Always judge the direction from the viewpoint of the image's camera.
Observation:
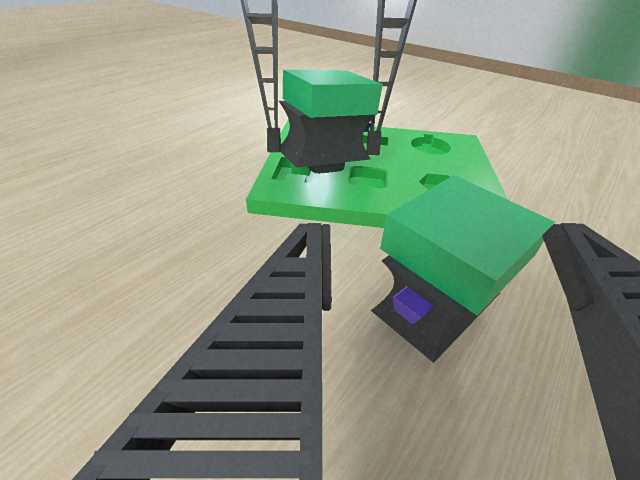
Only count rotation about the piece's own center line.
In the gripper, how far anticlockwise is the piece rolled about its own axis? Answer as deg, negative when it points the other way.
26
